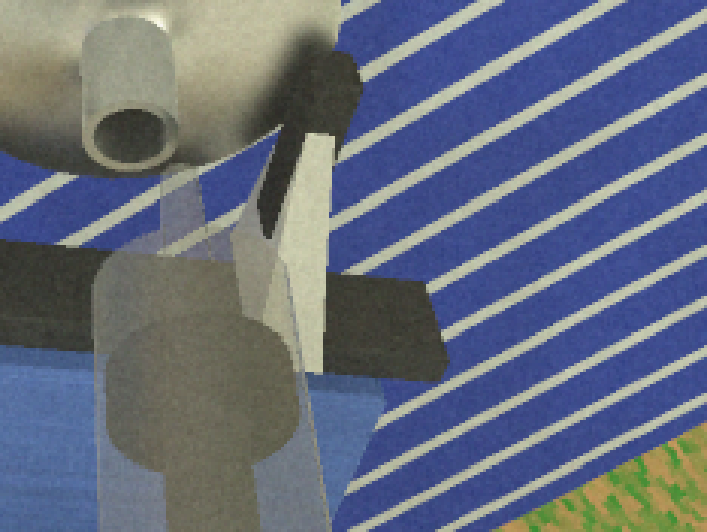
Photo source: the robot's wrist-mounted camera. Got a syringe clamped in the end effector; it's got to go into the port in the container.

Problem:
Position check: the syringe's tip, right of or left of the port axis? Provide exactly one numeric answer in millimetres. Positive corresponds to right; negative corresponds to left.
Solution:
5.4

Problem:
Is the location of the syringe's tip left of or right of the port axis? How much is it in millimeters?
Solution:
right, 5.4 mm

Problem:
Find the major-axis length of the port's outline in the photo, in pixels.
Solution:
76 px

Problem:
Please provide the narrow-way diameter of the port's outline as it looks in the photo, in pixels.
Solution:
54 px

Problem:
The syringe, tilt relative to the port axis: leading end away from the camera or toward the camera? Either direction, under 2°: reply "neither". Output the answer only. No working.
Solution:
neither

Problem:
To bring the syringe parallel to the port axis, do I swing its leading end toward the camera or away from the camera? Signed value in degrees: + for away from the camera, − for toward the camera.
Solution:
-0.3

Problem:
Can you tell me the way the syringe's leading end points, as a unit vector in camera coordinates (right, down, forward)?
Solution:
[-0.05, -0.66, 0.75]

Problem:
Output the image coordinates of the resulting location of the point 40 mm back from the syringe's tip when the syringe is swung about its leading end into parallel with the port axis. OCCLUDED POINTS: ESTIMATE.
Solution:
[204, 477]

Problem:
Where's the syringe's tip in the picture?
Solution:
[179, 176]

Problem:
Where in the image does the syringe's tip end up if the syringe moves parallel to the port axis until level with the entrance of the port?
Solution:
[177, 152]

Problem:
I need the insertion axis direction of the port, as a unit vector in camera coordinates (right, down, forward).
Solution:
[-0.04, -0.66, 0.75]

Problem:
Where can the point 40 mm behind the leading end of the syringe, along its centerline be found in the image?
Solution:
[208, 475]

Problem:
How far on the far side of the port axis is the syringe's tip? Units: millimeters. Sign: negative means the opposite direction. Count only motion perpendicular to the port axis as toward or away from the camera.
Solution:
3.1

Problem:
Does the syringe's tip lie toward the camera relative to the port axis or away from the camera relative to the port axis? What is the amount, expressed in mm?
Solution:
away, 3.1 mm

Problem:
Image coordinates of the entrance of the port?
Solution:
[130, 136]

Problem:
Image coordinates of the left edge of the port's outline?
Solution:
[92, 139]

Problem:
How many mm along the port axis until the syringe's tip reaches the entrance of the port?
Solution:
4.2 mm
